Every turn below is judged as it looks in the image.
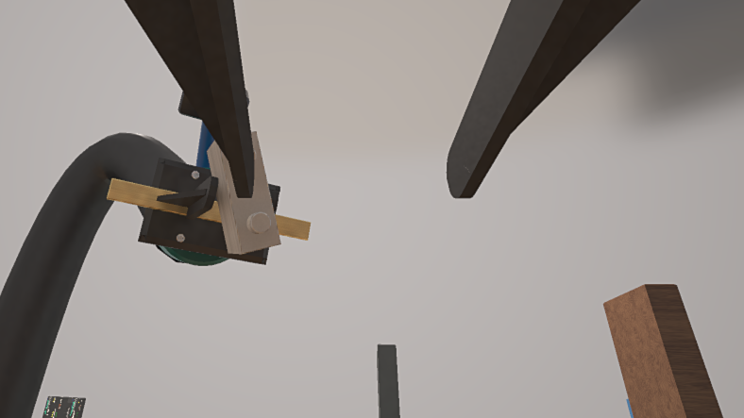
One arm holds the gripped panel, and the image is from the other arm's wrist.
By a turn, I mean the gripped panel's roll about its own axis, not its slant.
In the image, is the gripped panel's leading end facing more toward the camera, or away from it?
toward
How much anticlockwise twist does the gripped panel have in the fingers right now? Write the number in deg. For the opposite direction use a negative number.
24.1
